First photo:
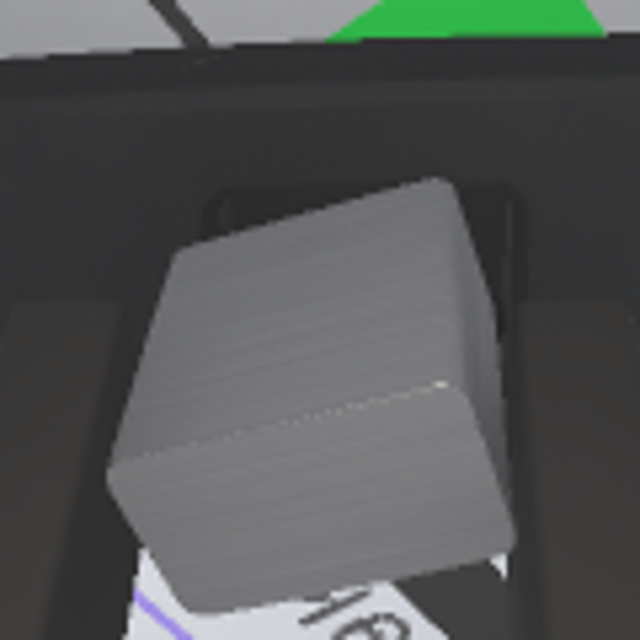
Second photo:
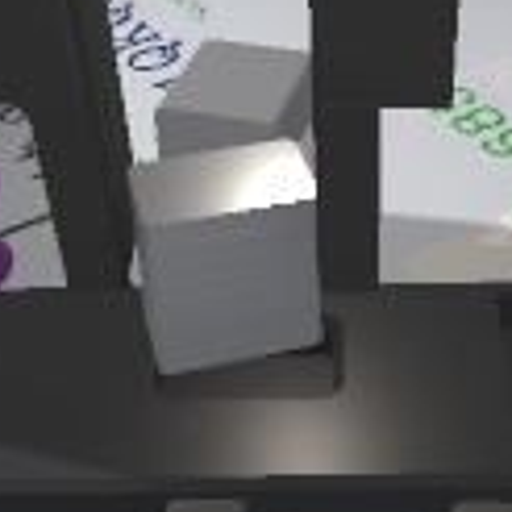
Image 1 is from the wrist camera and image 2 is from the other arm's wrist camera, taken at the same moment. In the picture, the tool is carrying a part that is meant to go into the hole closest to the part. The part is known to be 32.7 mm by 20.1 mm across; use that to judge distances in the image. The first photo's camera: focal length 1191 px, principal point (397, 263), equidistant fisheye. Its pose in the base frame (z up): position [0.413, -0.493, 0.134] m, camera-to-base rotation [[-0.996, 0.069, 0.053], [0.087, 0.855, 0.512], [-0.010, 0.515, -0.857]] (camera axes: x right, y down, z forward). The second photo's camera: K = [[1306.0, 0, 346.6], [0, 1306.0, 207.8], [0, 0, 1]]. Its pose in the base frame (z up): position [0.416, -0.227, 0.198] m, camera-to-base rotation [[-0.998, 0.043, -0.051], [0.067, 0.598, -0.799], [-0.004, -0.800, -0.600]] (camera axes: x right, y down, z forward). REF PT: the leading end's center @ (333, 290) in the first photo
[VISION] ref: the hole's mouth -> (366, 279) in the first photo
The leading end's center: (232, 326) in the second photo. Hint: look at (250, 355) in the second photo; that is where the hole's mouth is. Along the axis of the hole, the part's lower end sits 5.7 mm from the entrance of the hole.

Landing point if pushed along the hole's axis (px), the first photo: (336, 263)
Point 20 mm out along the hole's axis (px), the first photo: (360, 382)
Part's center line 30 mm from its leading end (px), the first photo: (316, 467)
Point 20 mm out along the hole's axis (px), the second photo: (245, 279)
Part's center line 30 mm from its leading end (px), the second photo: (223, 207)
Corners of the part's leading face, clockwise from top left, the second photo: (143, 310), (298, 280), (324, 343), (160, 376)
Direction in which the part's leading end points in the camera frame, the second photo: [0.00, 0.80, 0.60]
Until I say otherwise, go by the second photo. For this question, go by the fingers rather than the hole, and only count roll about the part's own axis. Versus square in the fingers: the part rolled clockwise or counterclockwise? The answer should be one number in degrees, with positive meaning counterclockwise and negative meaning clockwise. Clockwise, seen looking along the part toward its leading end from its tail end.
+17
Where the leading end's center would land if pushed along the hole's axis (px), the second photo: (234, 347)
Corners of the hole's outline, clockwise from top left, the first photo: (213, 202), (512, 194), (510, 350), (233, 356)
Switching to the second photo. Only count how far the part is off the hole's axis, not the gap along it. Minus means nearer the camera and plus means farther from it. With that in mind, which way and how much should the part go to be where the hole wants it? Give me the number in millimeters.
-3 mm
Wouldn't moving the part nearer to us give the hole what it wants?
Yes
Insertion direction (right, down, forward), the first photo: [0.01, -0.51, 0.86]
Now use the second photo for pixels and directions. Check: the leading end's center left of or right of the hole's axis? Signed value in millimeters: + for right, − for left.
-3
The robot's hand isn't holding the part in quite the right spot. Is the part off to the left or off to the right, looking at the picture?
It's off to the left.
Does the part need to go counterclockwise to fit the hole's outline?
No
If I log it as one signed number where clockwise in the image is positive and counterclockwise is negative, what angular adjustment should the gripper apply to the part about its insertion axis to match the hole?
15°
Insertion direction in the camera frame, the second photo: [0.00, 0.80, 0.60]
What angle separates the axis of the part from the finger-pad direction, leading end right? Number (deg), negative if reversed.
0
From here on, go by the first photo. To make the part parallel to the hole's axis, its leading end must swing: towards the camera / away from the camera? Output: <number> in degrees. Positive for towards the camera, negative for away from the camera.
0
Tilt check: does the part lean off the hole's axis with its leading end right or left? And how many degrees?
0°
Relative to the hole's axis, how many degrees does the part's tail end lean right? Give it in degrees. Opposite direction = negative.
0
